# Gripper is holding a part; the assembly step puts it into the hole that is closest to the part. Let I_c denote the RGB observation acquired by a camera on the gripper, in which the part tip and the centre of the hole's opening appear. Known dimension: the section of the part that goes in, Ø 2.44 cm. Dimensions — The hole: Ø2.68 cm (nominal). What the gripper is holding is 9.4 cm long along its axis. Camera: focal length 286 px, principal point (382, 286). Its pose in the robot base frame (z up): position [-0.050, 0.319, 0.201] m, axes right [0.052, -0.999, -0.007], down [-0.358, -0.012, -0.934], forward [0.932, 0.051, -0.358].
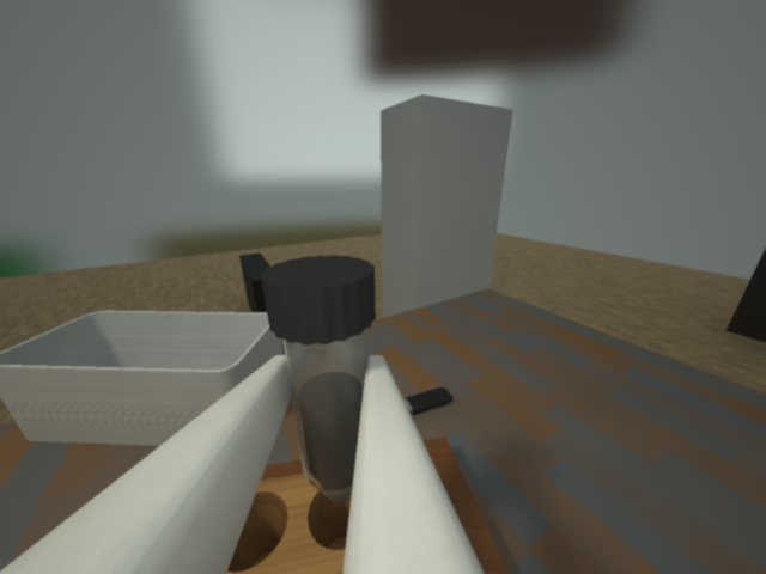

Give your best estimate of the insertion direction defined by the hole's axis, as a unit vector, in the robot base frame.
[0.00, 0.00, -1.00]
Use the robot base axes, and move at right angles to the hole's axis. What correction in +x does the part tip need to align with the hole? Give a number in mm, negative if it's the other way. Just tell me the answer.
0
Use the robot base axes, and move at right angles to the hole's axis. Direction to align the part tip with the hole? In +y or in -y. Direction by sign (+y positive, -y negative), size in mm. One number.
0
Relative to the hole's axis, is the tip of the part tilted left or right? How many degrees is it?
0.0 degrees
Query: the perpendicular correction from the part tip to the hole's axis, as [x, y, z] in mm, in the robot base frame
[0.0, -0.1, 0.0]
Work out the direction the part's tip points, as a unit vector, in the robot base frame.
[0.00, 0.00, -1.00]
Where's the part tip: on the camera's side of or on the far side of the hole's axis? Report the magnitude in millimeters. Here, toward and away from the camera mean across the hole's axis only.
0 mm
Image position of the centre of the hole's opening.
(341, 509)
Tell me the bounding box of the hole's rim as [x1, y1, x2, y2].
[307, 477, 374, 550]
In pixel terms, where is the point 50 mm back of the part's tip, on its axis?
(331, 396)
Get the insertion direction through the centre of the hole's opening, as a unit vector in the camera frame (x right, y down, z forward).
[0.01, 0.93, 0.36]
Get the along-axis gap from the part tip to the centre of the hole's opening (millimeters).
8 mm
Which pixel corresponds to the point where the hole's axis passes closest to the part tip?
(340, 497)
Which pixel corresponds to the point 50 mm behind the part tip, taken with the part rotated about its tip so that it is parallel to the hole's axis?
(331, 396)
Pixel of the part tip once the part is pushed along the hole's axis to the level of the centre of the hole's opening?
(341, 509)
